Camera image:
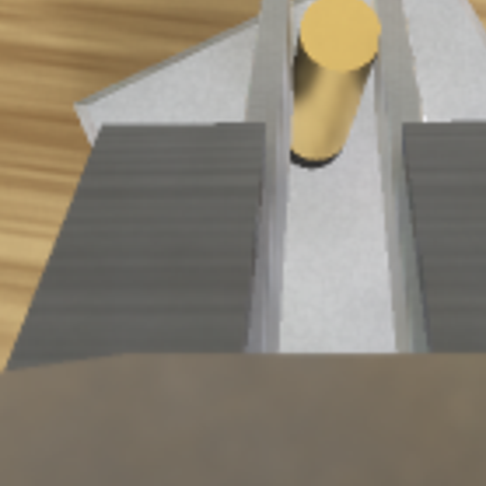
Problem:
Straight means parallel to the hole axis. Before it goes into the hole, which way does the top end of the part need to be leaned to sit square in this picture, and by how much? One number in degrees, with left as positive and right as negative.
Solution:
5°
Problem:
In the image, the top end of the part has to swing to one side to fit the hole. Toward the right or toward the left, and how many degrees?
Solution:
Toward the left, 5°
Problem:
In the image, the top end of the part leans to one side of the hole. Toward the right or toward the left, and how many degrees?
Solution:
Toward the right, 5°
